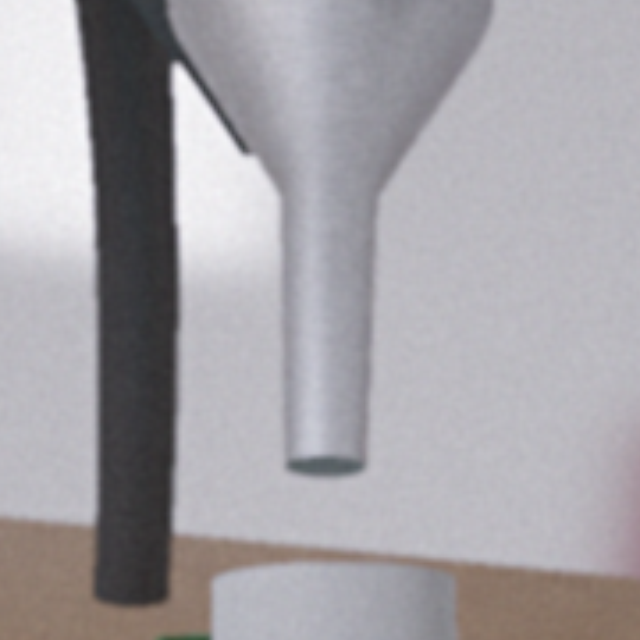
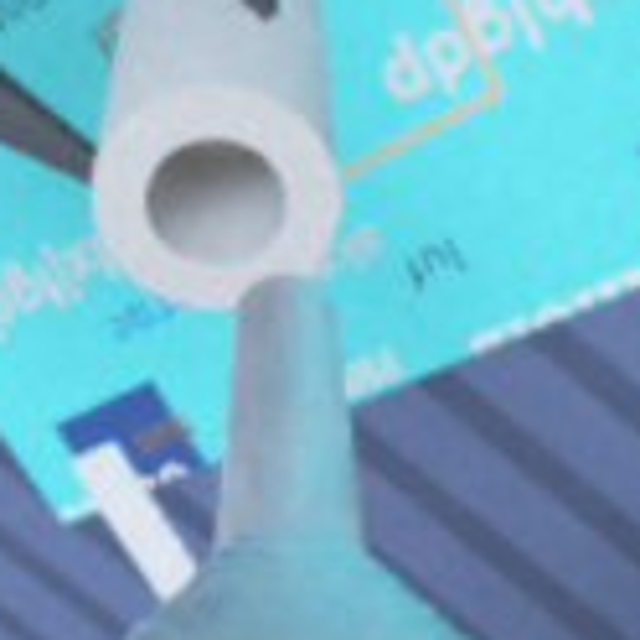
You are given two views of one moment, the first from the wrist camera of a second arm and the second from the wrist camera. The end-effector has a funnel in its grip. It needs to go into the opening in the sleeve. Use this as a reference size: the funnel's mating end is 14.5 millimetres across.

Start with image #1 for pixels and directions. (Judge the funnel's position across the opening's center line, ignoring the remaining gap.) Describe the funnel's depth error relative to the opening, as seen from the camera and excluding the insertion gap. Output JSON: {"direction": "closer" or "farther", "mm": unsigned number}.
{"direction": "farther", "mm": 9.4}
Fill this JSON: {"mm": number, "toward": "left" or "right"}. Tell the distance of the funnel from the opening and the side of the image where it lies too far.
{"mm": 0.9, "toward": "left"}
